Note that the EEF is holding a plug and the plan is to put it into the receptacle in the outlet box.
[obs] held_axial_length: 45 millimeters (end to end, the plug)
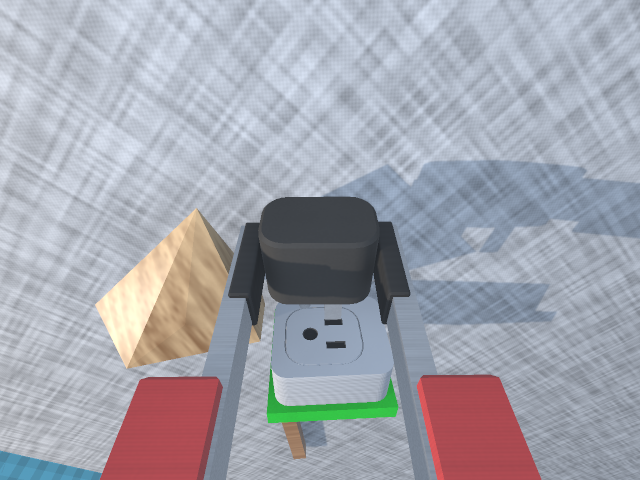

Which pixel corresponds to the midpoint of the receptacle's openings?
(323, 333)
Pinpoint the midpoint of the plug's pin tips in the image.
(319, 304)
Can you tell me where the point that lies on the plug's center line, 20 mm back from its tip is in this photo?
(319, 271)
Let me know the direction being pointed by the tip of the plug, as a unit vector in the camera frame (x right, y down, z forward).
[0.00, 0.73, 0.68]
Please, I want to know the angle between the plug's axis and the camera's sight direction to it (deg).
35
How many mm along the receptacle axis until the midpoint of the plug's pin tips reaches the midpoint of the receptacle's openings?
22.3 mm
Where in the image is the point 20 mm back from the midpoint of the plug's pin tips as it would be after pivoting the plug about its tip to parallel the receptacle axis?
(319, 266)
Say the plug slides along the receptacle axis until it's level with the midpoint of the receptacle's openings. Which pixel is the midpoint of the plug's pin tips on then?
(318, 340)
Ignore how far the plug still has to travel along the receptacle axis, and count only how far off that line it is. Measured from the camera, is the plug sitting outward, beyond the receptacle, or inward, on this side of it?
Inward
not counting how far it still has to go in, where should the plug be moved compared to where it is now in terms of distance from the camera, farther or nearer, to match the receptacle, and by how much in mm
farther, 3.7 mm
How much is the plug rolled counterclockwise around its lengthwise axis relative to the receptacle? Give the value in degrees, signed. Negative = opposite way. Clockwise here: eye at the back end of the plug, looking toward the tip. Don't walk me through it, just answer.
-3
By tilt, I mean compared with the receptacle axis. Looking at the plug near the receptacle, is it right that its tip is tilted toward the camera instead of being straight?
No
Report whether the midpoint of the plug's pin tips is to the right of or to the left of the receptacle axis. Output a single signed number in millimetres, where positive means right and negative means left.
-1.9
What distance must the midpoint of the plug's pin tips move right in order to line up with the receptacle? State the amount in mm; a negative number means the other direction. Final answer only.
+1.9
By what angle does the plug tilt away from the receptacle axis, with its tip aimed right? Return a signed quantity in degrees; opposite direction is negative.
+1
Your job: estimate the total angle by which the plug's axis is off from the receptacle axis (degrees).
8
